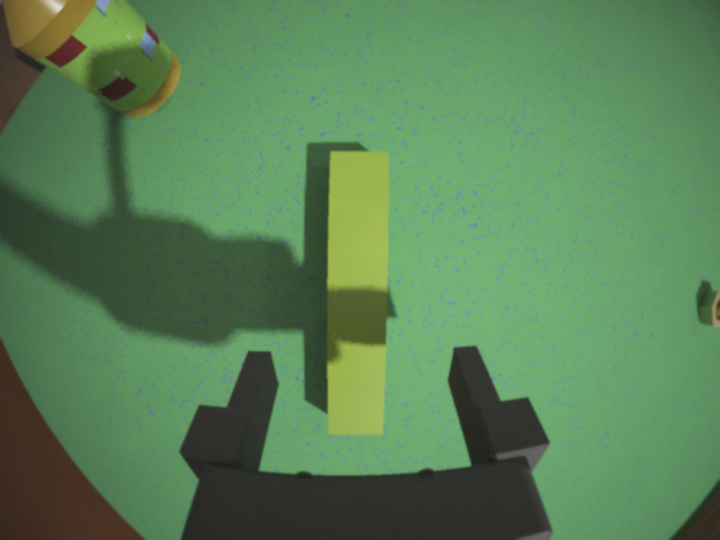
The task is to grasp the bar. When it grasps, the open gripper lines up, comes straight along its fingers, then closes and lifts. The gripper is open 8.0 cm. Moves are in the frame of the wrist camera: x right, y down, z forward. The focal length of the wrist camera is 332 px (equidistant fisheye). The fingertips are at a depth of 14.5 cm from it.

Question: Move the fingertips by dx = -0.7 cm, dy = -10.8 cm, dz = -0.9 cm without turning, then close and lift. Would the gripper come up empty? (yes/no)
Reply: yes

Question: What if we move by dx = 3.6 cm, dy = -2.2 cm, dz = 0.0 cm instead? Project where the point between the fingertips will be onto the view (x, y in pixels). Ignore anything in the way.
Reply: (443, 316)

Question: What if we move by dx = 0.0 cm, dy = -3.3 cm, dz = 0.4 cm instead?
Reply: (362, 292)
